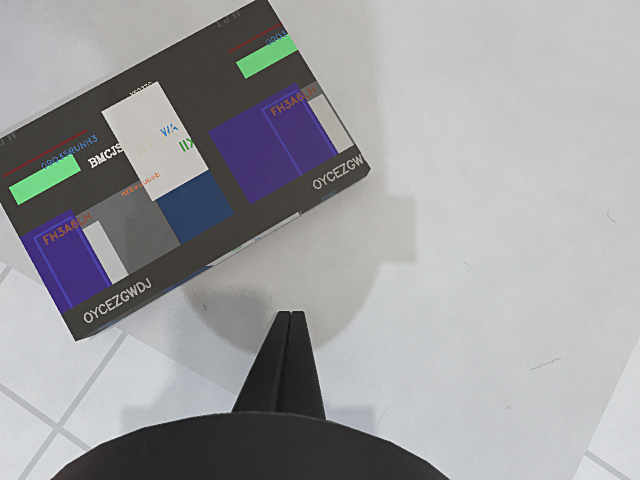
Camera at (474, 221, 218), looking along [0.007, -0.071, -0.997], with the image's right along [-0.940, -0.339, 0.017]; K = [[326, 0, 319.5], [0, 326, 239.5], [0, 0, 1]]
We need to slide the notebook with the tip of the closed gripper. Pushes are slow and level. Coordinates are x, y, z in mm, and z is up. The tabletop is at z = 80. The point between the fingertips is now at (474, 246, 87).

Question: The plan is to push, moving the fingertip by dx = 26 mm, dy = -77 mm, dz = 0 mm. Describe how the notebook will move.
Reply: It slides, and turns counterclockwise by about 25° (seen from above).

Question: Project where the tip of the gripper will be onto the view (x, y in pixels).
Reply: (296, 119)
